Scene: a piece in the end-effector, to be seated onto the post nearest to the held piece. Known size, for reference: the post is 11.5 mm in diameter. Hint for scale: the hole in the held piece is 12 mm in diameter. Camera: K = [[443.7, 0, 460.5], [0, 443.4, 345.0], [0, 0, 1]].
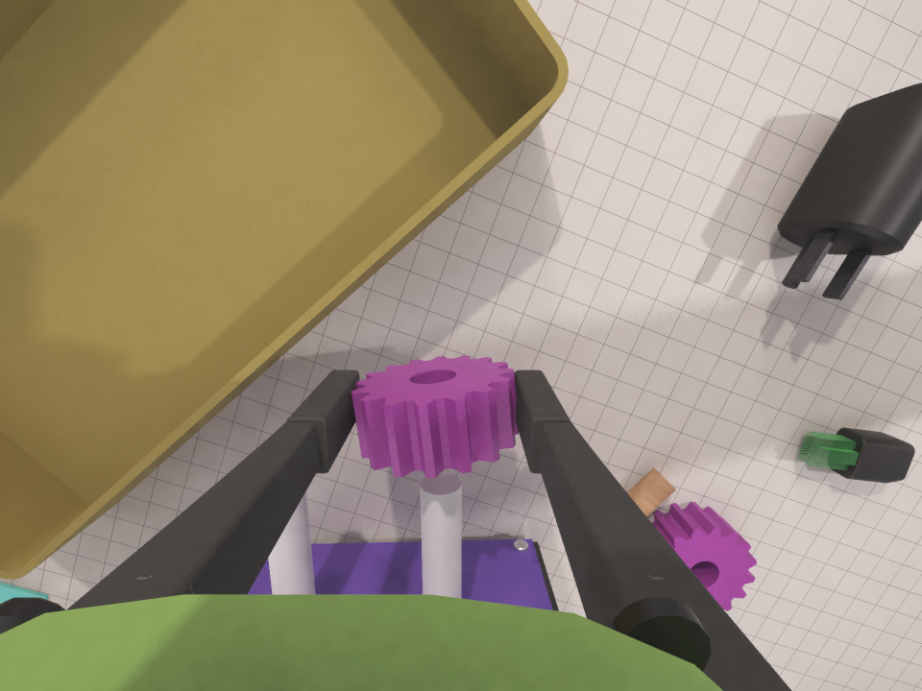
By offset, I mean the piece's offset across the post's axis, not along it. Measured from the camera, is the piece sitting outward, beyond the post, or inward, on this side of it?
Inward
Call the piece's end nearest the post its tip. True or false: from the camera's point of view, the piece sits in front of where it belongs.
True
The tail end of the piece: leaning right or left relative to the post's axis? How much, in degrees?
left, 6 degrees
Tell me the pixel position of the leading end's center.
[440, 437]
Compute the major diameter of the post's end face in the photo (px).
41 px
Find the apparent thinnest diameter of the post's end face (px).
22 px
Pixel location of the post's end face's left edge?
[420, 484]
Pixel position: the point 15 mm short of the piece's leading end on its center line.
[433, 383]
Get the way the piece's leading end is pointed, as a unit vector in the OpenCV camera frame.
[0.10, 0.97, 0.22]
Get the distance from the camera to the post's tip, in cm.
12.9 cm
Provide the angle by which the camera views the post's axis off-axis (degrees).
60 degrees
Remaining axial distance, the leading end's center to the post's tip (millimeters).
15.0 mm
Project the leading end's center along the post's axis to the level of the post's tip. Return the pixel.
[440, 489]
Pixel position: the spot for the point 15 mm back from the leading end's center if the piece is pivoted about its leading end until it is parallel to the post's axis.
[439, 383]
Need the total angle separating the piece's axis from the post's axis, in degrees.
6 degrees
